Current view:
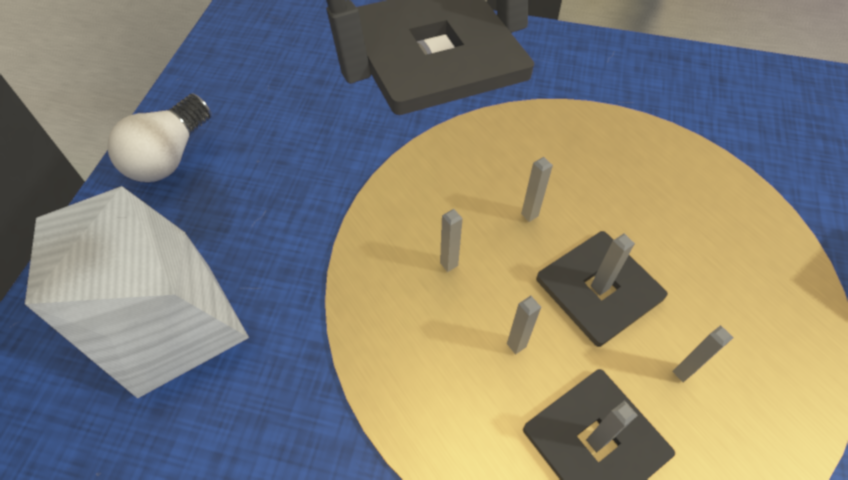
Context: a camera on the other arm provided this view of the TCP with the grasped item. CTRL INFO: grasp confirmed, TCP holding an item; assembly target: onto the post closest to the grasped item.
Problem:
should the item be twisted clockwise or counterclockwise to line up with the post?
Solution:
counterclockwise

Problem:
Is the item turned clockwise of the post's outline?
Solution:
Yes.

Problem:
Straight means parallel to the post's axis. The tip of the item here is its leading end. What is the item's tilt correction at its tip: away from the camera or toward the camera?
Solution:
The tip needs 2° away from the camera.

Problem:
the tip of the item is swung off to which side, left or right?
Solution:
left

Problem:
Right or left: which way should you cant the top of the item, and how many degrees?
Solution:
Left, 2 degrees

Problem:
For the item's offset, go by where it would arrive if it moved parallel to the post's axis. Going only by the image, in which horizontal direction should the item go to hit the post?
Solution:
Rightward
